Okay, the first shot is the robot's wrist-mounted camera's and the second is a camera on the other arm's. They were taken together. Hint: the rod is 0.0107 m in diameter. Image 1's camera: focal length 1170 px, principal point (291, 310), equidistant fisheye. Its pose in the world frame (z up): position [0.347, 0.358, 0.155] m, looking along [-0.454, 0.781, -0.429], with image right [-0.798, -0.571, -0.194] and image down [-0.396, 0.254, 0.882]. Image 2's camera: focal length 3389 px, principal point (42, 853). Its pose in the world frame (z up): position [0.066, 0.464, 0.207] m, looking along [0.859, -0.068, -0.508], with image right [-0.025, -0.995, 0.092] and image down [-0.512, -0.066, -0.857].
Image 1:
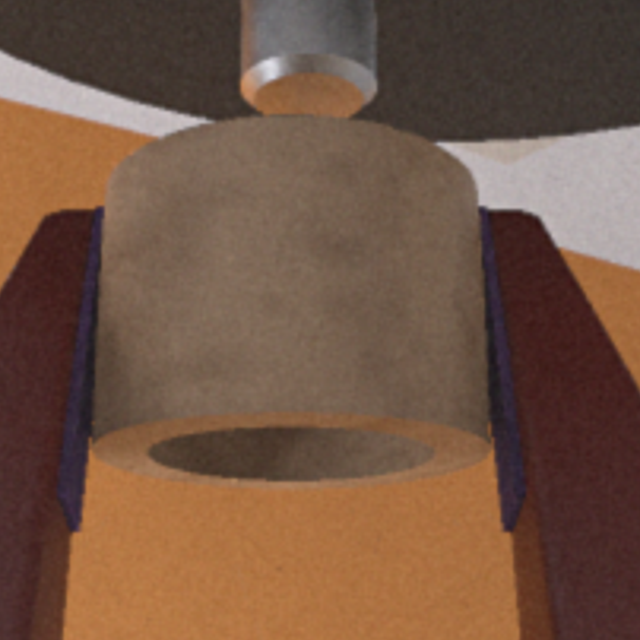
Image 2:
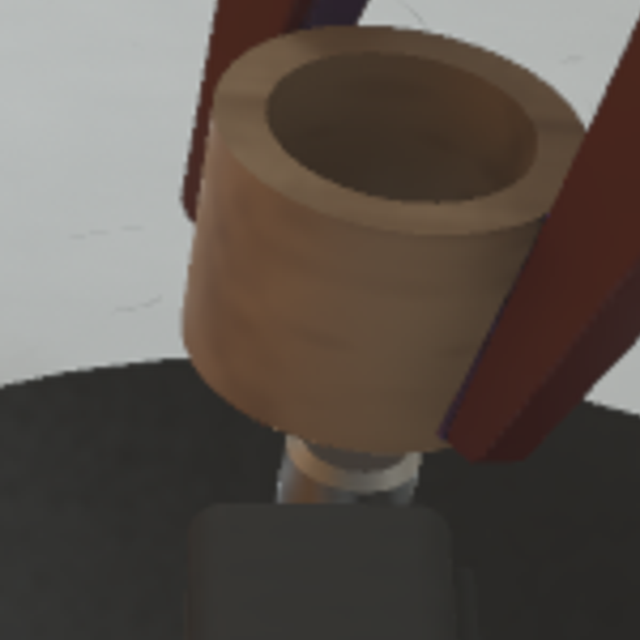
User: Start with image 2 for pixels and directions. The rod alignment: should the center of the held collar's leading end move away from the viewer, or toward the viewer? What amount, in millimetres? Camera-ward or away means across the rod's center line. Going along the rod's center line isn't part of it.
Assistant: 0.8 mm toward
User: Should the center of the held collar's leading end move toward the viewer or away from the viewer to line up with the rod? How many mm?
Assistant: 0.8 mm toward
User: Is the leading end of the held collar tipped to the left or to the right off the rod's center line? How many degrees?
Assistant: 0°
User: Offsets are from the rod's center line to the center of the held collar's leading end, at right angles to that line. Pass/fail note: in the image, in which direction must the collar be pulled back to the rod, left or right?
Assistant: Right
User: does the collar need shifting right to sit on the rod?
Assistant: yes
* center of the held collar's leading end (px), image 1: (291, 198)
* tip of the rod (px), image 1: (308, 99)
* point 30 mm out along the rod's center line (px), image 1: (310, 484)
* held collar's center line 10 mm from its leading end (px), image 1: (291, 325)
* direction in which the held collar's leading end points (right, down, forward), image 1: [0.00, -0.95, 0.31]
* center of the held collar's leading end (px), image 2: (359, 344)
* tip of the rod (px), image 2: (355, 438)
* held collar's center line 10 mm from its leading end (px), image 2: (380, 236)
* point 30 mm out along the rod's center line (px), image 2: (420, 110)
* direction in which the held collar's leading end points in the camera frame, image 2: [-0.09, 0.71, 0.70]
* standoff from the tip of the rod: 8.3 mm
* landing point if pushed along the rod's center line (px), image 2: (342, 430)
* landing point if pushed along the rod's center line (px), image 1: (291, 101)
